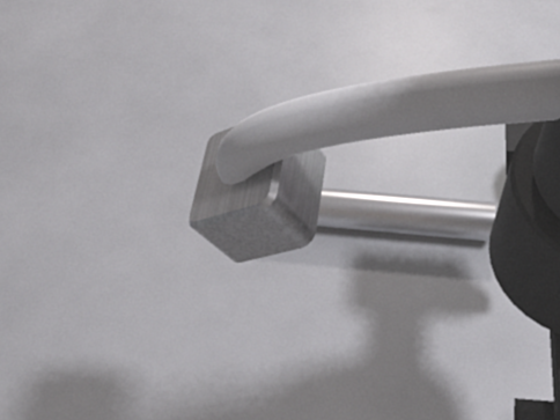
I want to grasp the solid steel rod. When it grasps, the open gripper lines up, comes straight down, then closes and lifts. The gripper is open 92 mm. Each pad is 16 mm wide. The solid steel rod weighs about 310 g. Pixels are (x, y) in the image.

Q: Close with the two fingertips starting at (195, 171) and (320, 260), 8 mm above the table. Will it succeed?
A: No.
